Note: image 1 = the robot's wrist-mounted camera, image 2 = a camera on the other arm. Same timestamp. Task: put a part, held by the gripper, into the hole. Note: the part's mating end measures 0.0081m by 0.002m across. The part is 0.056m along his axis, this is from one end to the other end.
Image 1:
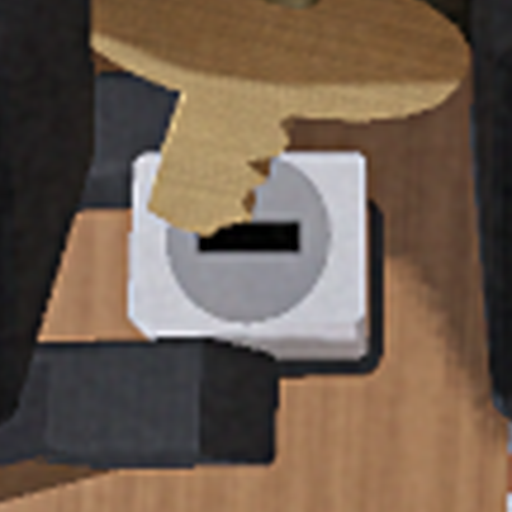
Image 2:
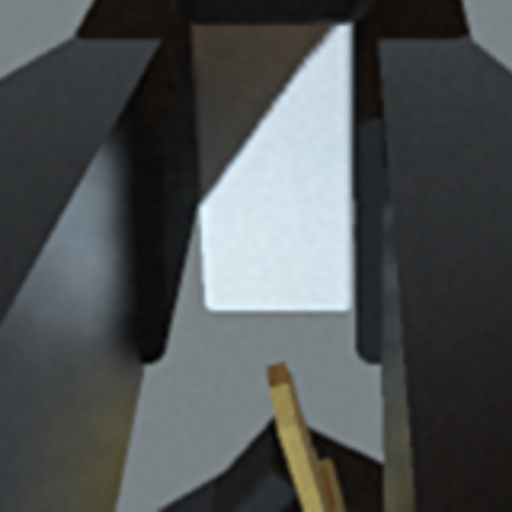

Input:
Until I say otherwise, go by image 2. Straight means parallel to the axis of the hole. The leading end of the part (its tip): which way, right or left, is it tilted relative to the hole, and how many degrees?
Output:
Left, 9°
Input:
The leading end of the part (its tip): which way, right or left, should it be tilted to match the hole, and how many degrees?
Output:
Right, 9°
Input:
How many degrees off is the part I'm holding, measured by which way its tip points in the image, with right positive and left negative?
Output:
-9°
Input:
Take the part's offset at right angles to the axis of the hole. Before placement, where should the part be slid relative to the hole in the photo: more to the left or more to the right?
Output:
It should be slid more to the right.
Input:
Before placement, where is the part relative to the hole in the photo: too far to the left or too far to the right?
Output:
It's too far to the left.
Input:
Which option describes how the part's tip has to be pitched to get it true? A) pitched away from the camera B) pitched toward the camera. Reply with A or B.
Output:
A
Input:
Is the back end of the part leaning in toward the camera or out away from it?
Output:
away
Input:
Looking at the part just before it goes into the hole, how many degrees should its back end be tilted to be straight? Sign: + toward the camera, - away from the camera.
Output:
+10°
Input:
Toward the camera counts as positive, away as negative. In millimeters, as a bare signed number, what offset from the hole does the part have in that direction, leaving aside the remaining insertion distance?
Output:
3.2
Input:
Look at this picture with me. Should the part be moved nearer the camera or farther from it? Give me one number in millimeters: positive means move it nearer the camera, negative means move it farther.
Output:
-3.2 mm
